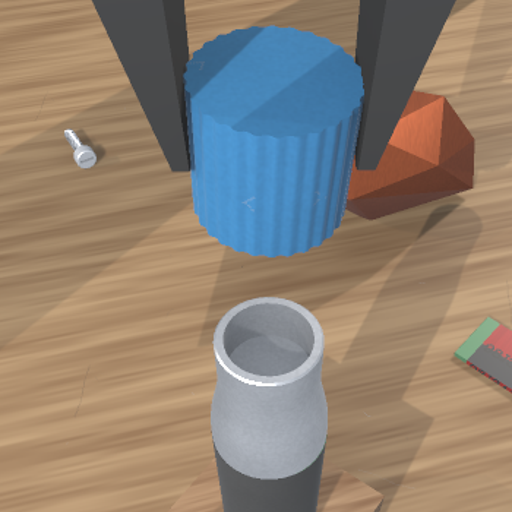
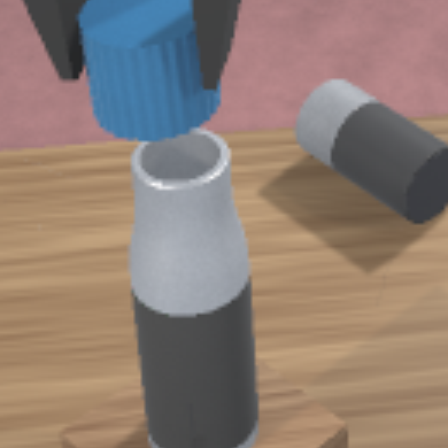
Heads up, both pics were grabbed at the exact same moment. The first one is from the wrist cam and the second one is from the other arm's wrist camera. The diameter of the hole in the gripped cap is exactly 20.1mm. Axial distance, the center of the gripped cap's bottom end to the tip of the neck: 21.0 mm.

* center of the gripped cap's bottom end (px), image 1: [269, 201]
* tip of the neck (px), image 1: [268, 338]
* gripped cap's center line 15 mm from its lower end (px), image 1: [273, 115]
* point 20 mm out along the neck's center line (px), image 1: [268, 256]
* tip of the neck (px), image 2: [180, 155]
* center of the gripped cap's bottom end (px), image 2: [157, 102]
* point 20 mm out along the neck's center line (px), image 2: [172, 73]
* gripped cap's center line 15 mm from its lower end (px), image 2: [148, 35]
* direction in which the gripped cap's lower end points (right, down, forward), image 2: [0.03, 0.86, 0.50]
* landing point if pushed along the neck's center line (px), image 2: [165, 190]
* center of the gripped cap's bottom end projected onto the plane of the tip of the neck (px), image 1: [269, 291]
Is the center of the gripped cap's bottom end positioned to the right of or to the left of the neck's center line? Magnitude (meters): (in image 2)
left, 0.0033 m
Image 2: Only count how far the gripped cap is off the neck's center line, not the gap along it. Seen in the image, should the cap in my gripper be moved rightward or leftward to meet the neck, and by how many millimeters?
Rightward, 3.3 mm
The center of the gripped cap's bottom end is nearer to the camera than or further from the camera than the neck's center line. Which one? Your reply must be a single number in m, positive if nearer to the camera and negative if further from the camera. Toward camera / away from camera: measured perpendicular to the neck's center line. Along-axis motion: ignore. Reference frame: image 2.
0.0101
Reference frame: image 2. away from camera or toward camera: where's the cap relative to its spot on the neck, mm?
toward camera, 10.1 mm
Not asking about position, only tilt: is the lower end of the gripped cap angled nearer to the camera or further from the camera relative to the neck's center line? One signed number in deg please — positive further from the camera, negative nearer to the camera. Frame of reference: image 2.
-1
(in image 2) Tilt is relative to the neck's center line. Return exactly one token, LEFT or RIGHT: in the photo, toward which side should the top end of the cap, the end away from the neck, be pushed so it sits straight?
RIGHT
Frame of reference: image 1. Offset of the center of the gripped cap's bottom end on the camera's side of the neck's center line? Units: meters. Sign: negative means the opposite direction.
-0.0106
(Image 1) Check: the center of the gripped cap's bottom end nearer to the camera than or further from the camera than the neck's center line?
further
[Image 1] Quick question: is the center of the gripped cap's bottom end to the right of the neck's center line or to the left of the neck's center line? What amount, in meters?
right, 0.0003 m
